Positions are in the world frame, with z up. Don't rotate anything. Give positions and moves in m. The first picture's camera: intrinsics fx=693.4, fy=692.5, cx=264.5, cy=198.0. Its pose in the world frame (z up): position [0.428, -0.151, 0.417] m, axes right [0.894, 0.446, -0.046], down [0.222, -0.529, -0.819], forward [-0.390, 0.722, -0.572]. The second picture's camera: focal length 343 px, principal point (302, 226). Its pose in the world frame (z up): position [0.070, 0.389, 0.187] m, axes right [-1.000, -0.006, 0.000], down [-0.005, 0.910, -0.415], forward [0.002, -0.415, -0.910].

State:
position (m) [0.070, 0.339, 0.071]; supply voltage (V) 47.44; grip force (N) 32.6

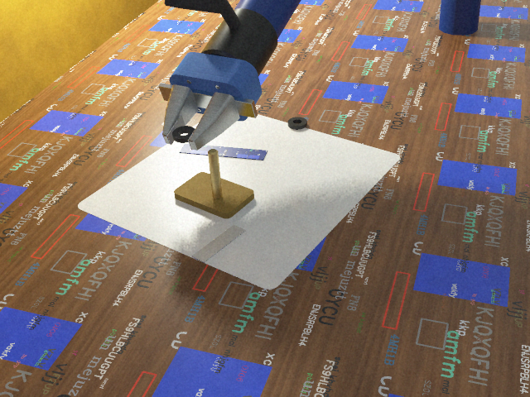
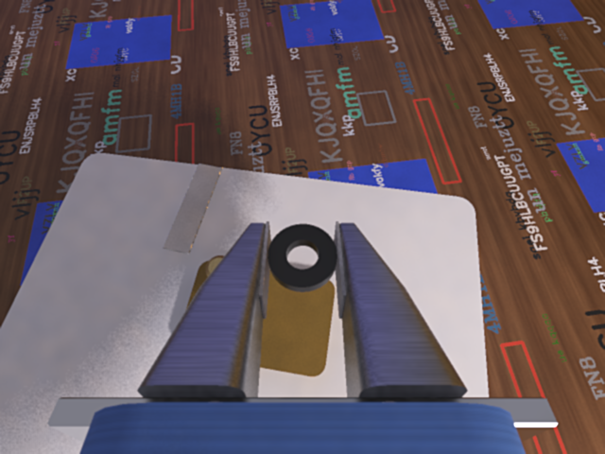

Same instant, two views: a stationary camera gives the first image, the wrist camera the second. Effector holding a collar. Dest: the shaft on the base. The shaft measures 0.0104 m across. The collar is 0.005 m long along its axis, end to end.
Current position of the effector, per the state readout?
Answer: [0.070, 0.339, 0.071]

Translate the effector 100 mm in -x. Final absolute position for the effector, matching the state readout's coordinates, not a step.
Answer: [-0.030, 0.339, 0.071]

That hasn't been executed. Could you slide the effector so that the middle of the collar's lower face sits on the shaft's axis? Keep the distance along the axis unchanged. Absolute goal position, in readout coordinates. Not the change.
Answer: [0.102, 0.339, 0.071]
